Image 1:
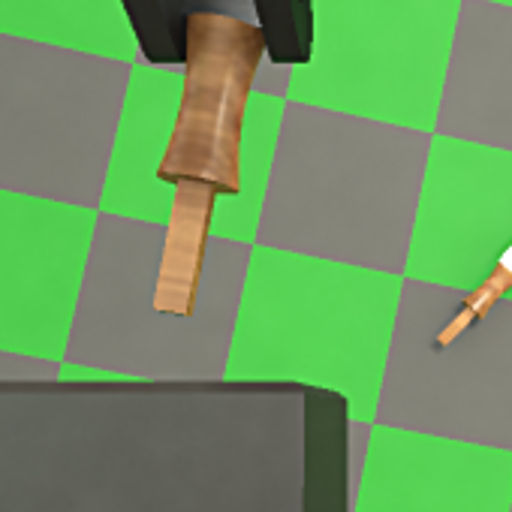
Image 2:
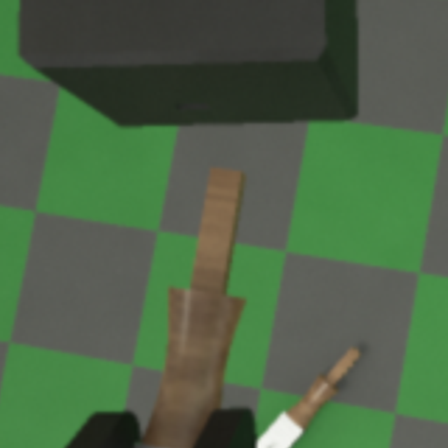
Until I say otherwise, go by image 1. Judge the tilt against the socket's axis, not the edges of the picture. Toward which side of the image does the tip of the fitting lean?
Left
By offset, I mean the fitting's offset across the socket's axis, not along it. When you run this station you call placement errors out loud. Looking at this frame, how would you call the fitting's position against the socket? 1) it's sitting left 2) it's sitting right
1
